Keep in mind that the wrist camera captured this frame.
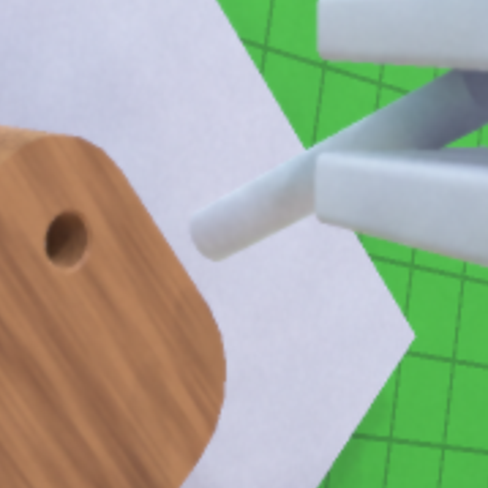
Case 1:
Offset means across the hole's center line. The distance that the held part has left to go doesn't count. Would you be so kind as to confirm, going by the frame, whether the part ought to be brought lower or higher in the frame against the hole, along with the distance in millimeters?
Lower, 3 mm

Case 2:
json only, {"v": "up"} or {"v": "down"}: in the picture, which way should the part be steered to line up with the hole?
{"v": "down"}

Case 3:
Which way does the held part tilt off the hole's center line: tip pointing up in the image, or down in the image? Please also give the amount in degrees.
27.8° down

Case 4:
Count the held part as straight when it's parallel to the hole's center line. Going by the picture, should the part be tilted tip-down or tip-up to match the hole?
tip-up

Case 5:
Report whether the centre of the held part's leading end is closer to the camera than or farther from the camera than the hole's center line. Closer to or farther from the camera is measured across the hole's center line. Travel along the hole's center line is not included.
farther

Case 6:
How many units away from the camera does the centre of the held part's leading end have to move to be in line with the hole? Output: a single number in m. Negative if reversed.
-0.008
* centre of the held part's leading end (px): (209, 235)
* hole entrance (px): (68, 241)
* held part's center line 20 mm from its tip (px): (381, 143)
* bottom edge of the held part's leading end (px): (213, 261)
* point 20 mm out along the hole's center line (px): (238, 282)
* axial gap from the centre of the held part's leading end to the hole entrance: 0.008 m
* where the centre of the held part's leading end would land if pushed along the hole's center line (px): (145, 222)
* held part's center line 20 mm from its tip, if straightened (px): (403, 276)
